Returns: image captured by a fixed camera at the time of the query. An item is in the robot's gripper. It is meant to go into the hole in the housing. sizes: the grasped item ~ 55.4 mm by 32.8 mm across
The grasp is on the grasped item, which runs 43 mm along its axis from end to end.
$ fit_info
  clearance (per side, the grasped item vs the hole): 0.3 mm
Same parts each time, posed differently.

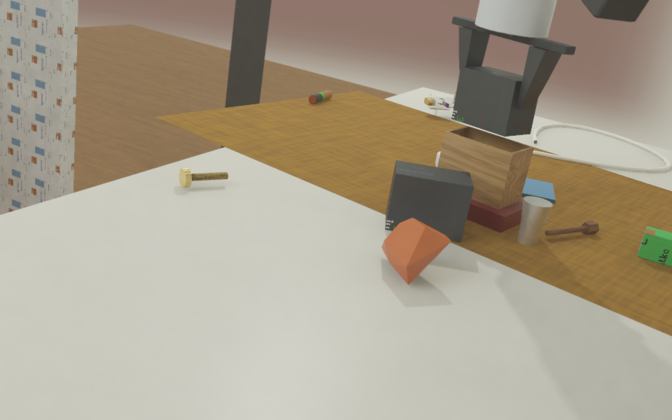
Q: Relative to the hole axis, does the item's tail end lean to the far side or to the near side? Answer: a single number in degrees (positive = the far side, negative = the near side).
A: +1
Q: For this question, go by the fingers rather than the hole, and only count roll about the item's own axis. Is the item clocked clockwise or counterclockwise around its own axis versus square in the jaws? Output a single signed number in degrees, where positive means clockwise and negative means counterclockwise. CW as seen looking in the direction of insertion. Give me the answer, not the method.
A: 0
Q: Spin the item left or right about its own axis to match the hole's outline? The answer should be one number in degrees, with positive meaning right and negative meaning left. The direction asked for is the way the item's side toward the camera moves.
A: +11

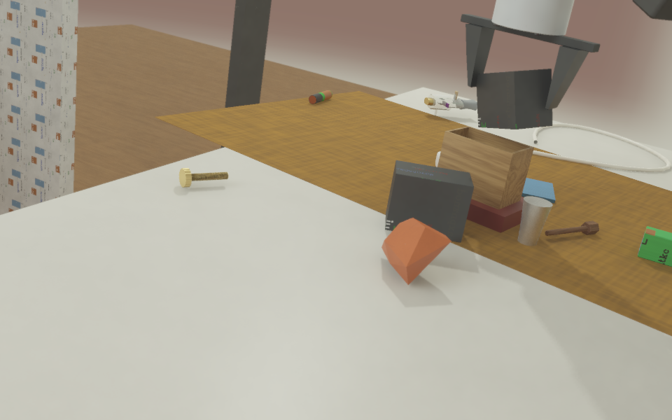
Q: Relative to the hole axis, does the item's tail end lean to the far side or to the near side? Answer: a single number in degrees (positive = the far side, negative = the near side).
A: +8
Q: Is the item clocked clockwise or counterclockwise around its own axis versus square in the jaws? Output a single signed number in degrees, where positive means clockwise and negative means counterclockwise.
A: +32
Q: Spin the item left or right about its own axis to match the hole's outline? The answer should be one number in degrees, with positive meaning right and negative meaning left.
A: +32

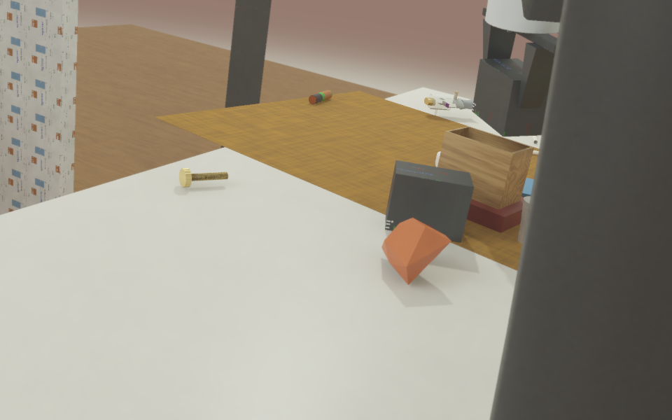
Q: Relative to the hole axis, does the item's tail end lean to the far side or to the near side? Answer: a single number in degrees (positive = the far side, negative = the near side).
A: -7
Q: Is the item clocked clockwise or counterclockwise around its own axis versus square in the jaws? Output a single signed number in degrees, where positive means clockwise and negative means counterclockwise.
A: 0
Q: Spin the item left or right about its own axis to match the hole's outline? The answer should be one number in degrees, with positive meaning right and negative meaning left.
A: +35

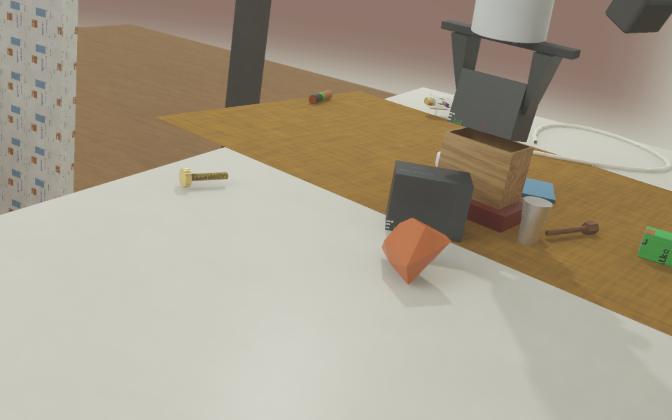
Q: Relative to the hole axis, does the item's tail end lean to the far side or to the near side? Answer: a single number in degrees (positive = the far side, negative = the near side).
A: +10
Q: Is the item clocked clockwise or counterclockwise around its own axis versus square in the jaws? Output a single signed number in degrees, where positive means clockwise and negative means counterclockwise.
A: 0
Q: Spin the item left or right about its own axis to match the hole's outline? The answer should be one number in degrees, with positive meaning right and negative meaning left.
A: 0

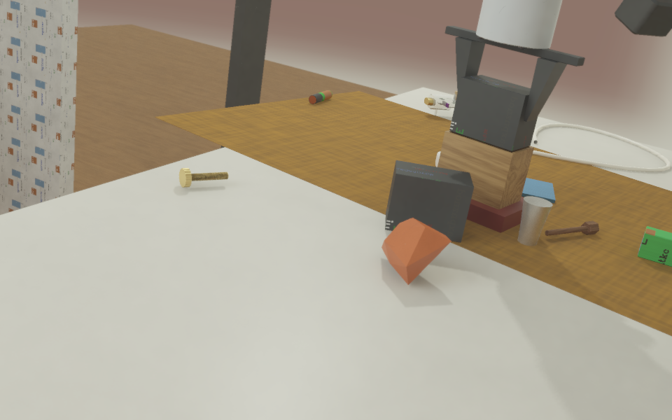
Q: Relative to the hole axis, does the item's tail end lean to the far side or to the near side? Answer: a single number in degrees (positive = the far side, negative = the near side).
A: 0
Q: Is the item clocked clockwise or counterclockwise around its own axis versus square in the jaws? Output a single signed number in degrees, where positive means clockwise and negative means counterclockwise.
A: 0
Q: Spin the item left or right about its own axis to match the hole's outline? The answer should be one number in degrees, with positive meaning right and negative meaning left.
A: 0

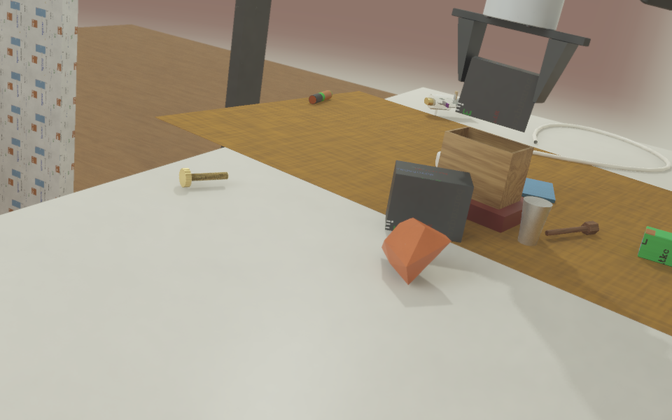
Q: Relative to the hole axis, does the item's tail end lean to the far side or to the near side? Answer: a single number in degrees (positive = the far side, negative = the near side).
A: +5
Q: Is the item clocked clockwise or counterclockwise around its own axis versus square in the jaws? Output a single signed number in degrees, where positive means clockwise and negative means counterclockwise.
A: -24
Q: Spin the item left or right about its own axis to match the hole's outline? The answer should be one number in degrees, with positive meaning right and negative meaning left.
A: -23

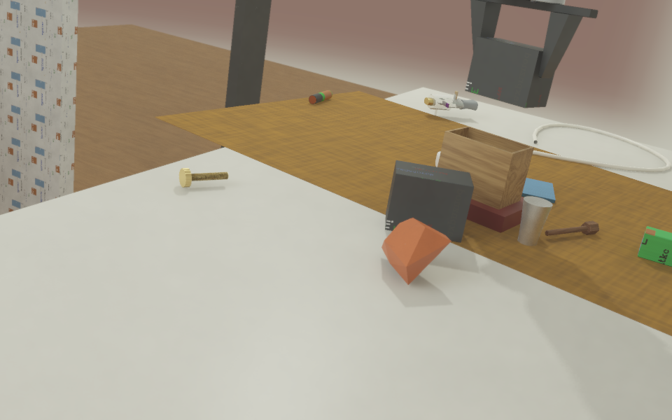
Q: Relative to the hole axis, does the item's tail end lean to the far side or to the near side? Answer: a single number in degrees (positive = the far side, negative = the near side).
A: +3
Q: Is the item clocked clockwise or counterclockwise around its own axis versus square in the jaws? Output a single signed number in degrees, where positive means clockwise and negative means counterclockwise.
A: 0
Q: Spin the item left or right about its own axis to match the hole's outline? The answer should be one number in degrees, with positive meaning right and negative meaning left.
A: +5
